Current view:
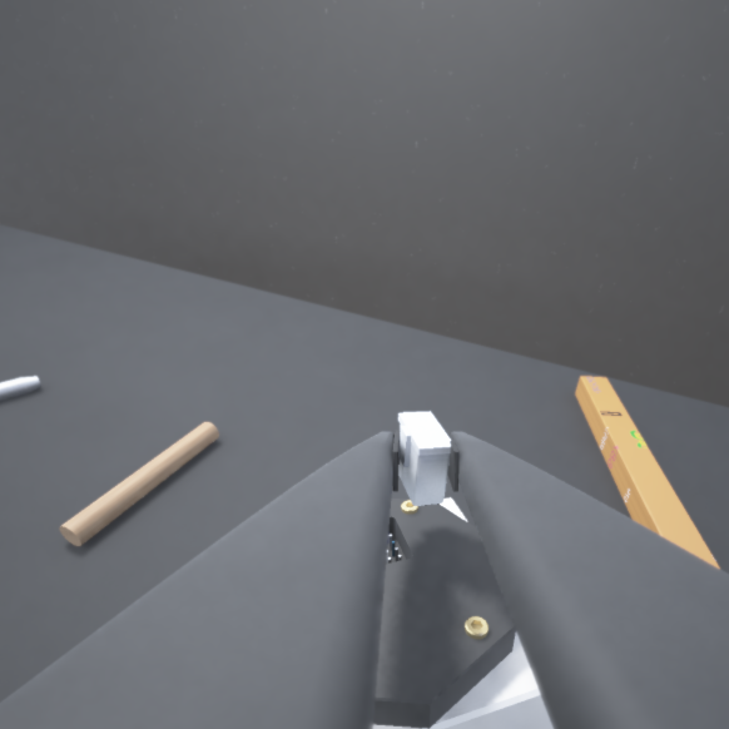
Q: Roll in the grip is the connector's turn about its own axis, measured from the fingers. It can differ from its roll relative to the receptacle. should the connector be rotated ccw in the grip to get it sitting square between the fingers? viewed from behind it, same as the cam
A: no
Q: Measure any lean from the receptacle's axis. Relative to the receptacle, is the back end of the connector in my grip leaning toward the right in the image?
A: Yes
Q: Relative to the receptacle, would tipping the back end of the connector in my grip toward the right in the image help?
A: No
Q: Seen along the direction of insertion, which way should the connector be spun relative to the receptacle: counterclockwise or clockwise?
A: It should be spun counterclockwise.
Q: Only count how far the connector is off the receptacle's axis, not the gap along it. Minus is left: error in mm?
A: 8.7 mm
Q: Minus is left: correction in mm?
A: -8.7 mm
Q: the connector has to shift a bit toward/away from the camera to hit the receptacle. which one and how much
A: toward, 2.4 mm
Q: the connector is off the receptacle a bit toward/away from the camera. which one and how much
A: away, 2.4 mm
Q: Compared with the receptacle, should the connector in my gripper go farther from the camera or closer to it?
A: It should go closer to the camera.
